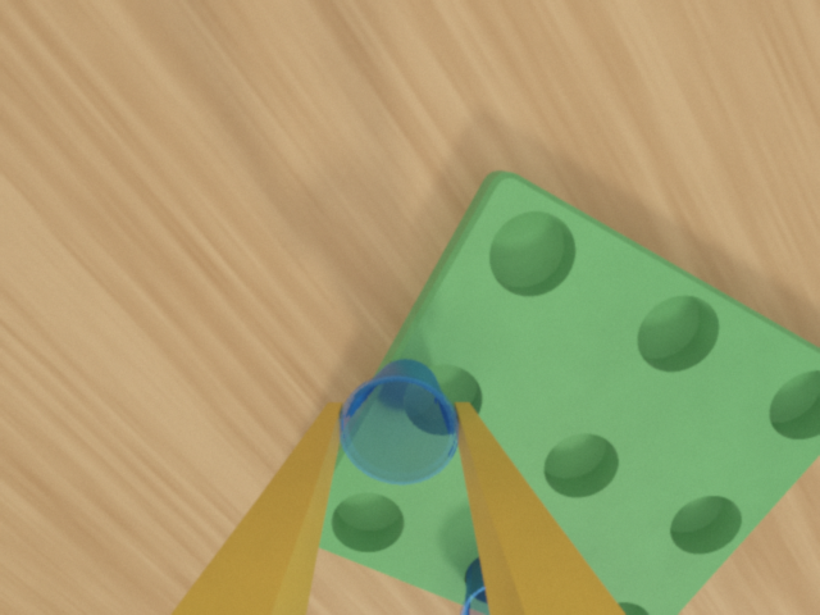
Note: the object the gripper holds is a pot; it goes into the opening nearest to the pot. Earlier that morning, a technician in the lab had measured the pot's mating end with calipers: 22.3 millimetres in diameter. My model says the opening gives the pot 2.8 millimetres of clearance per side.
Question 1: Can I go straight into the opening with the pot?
No. Swing the pot's tail end 5° to the right and 3° further from the camera, pivoting on its leading end. Move the pot 12 mm to the right and 7 mm further from the camera. Then slide it straight in.
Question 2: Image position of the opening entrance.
(443, 400)
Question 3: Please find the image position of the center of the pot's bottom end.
(406, 389)
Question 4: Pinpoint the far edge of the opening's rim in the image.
(446, 435)
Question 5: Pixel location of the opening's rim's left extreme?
(403, 404)
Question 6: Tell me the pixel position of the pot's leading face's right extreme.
(438, 387)
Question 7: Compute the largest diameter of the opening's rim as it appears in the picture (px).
79 px
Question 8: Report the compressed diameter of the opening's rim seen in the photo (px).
70 px
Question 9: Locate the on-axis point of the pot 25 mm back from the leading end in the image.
(399, 424)
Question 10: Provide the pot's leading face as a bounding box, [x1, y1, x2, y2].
[374, 359, 438, 417]
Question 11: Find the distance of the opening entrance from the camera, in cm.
17.8 cm
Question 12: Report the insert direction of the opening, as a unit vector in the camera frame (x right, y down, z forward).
[-0.02, -0.30, 0.95]
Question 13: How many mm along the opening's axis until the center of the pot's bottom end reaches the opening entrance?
1 mm
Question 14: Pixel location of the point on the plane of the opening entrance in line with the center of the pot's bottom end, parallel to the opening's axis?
(406, 387)
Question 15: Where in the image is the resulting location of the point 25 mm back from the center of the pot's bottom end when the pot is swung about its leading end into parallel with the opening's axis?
(407, 427)
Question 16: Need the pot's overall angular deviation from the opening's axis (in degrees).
6°
